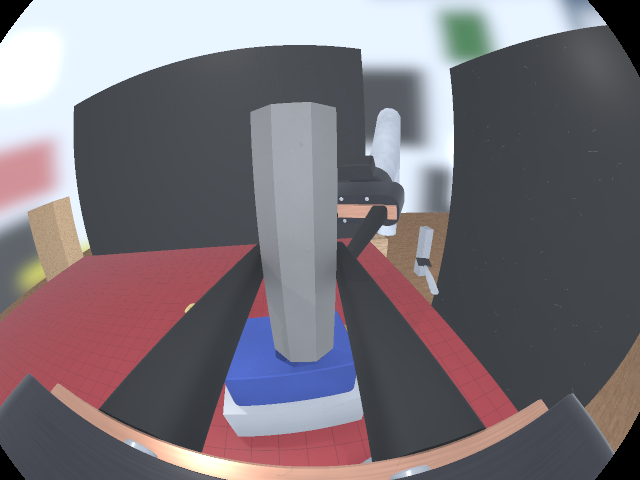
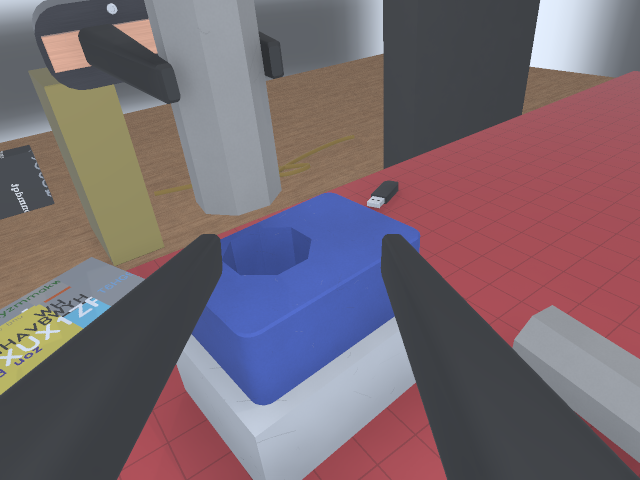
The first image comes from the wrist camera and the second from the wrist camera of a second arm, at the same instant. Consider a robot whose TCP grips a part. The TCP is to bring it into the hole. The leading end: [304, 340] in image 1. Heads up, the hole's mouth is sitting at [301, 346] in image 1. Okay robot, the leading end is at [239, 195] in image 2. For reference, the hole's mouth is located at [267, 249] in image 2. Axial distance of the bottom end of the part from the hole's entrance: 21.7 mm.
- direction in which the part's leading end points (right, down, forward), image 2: [0.09, 0.85, 0.52]
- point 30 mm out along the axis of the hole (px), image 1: [298, 315]
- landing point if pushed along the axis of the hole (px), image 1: [305, 362]
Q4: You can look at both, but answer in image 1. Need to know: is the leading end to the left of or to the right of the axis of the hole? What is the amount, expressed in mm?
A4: 2 mm right
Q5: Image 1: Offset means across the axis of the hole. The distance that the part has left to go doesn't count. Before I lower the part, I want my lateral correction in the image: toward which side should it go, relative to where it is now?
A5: The left.
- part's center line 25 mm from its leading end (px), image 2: [228, 141]
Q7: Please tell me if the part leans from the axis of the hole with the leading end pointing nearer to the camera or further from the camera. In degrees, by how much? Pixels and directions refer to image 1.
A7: 1° further
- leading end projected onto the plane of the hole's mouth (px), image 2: [247, 237]
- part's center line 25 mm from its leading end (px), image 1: [302, 309]
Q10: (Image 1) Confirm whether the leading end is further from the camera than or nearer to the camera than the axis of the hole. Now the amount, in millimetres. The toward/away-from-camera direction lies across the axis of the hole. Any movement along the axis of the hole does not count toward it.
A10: 16 mm nearer
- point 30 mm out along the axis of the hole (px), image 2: [257, 188]
